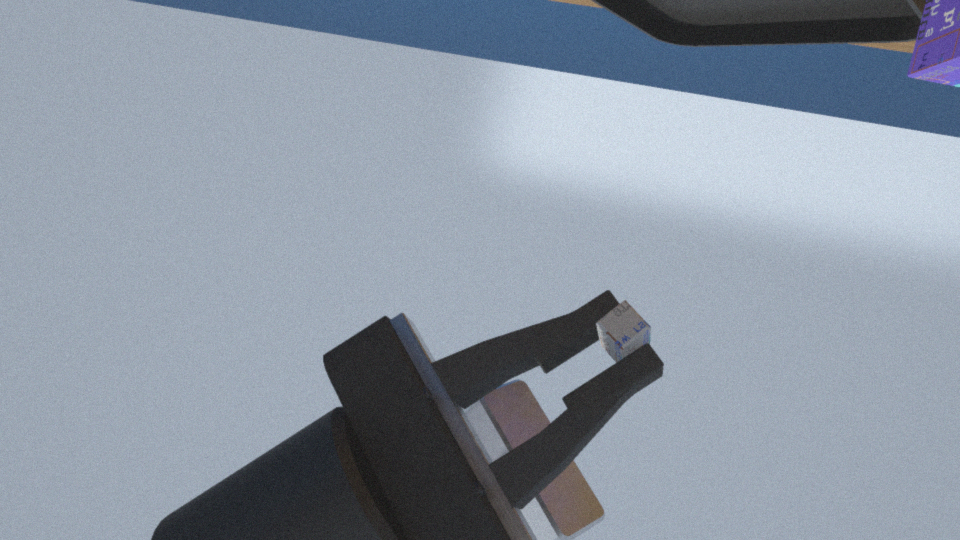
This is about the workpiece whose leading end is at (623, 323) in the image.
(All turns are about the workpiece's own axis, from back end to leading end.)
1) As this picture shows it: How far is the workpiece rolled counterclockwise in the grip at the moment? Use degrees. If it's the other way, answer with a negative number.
+6

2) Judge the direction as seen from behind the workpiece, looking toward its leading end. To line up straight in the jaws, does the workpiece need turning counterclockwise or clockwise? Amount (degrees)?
Counterclockwise, 6°

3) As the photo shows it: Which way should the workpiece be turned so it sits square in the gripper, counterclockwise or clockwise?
Clockwise

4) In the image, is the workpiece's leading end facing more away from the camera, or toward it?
Toward
